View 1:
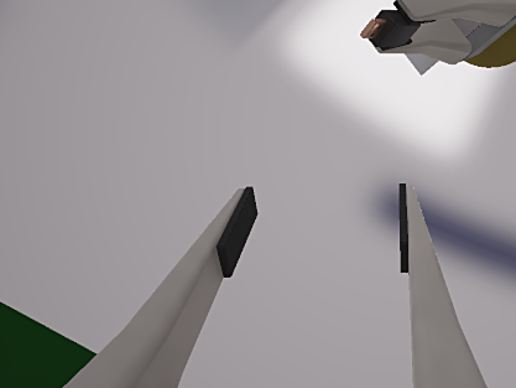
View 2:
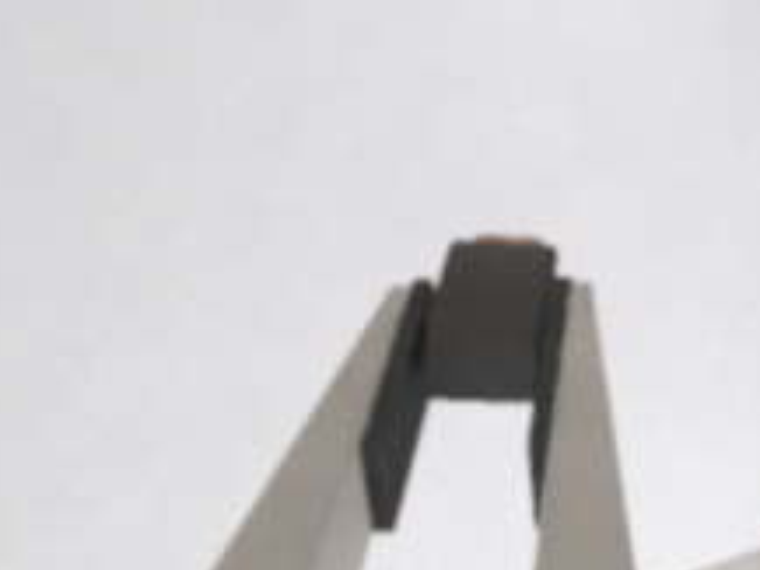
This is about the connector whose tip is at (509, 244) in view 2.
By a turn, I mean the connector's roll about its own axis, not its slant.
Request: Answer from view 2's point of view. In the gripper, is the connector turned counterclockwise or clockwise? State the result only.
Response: Clockwise
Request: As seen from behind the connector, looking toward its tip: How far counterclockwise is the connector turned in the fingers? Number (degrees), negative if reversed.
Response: -5
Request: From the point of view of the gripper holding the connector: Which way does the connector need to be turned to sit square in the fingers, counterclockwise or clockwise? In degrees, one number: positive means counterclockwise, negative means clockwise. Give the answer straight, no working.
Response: 5
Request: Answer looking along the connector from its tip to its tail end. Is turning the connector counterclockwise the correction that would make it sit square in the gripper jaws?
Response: No
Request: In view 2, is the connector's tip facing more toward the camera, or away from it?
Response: Away
